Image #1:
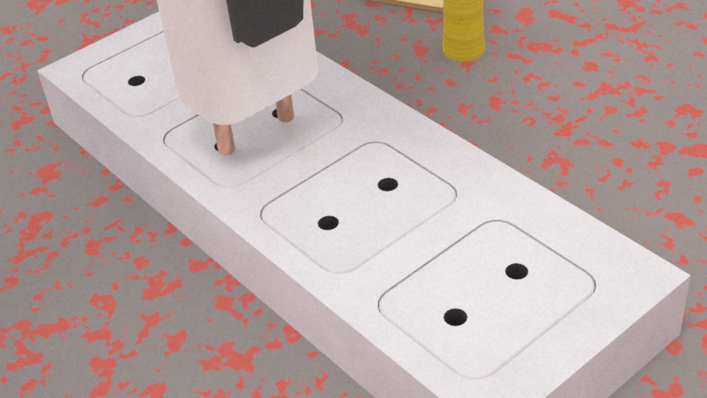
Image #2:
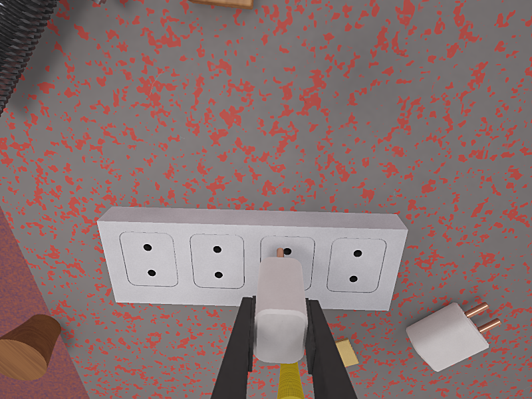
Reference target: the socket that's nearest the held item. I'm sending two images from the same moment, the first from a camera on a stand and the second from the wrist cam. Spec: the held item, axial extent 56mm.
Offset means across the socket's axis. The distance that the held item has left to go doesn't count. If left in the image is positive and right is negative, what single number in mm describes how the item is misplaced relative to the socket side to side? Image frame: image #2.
+4 mm

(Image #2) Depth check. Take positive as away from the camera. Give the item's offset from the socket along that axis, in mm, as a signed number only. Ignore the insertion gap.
-2

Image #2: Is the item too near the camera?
Yes
